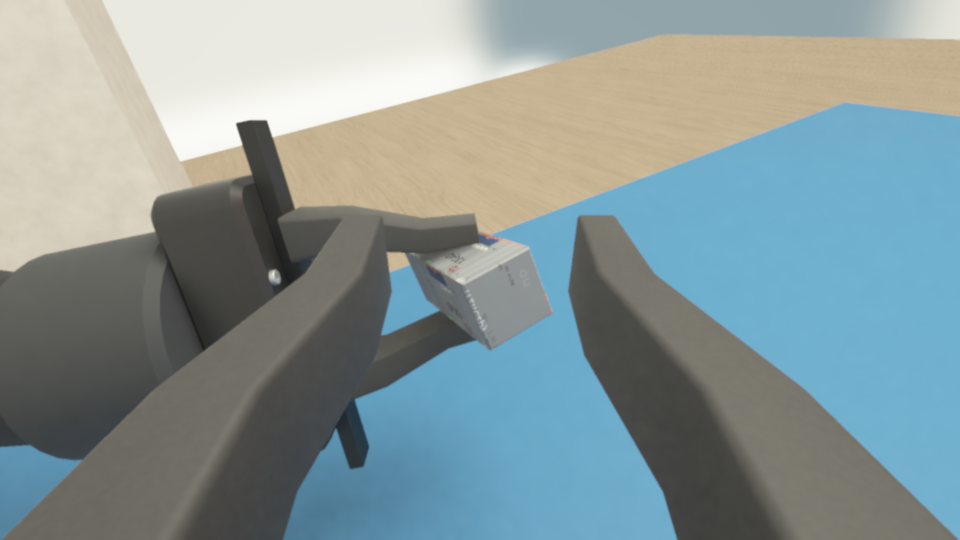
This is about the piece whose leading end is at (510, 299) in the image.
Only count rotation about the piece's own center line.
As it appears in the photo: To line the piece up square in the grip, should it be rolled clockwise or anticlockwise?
clockwise

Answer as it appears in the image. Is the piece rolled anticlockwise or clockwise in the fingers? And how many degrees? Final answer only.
anticlockwise, 11°

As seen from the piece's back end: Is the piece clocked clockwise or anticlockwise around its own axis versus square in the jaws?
clockwise

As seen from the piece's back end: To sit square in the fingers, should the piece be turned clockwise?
no
